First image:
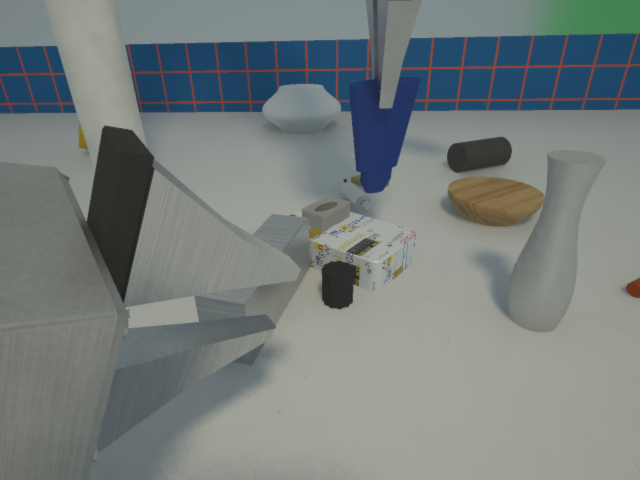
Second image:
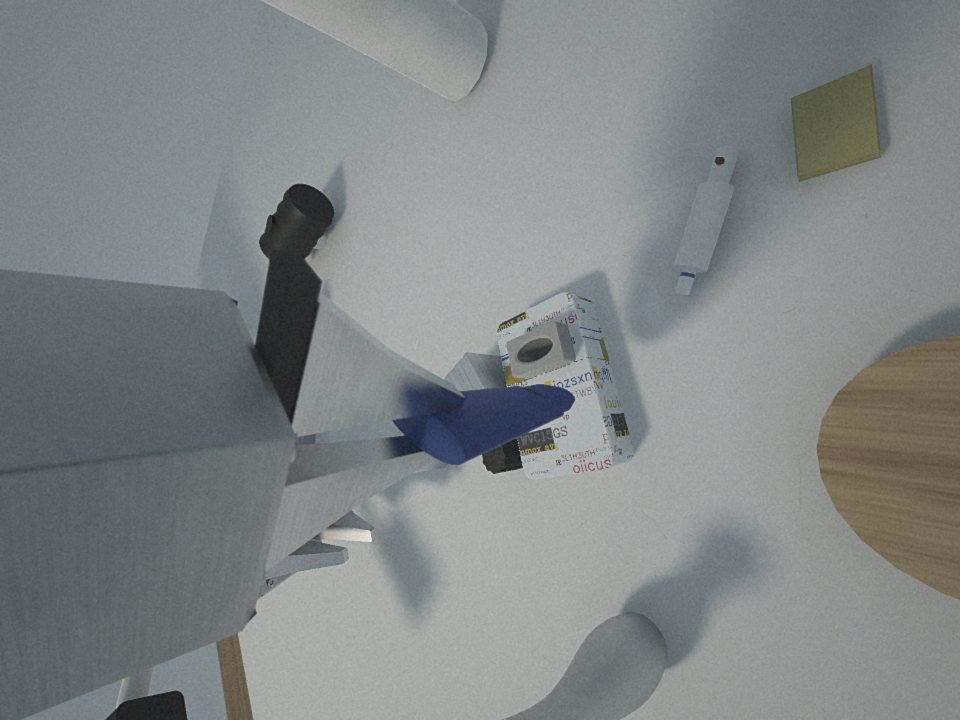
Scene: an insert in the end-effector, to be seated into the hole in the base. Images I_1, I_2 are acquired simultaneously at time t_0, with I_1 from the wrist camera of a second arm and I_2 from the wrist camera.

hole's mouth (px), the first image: [326, 205]
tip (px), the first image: [374, 190]
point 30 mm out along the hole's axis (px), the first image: [325, 160]
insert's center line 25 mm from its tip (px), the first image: [378, 154]
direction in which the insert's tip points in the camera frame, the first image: [0.00, 0.80, 0.60]
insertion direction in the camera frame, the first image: [0.02, 0.89, 0.45]
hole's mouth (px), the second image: [533, 350]
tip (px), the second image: [562, 394]
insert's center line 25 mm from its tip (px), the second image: [519, 404]
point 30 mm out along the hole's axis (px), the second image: [489, 343]
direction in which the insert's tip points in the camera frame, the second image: [0.75, -0.09, 0.65]
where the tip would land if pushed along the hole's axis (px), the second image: [576, 395]
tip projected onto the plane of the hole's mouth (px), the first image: [373, 206]
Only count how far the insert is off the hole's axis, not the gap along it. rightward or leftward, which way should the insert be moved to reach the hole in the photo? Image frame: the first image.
leftward
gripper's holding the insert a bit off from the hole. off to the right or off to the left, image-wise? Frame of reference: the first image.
to the right
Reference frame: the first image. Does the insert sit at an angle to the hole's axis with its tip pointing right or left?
left
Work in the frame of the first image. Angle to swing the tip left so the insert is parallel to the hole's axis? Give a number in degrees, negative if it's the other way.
-2
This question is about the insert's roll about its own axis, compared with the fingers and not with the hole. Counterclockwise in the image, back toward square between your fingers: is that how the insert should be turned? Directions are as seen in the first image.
No
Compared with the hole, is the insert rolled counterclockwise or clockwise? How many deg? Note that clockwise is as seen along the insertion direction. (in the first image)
33° clockwise
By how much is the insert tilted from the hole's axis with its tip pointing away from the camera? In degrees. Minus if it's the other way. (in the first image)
+10
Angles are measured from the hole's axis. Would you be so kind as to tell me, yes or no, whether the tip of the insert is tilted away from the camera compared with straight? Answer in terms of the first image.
Yes
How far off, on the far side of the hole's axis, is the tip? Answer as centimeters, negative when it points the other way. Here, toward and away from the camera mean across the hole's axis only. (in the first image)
-0.06
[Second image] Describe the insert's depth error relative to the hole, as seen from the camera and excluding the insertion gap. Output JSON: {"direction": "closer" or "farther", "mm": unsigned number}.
{"direction": "closer", "mm": 25.0}
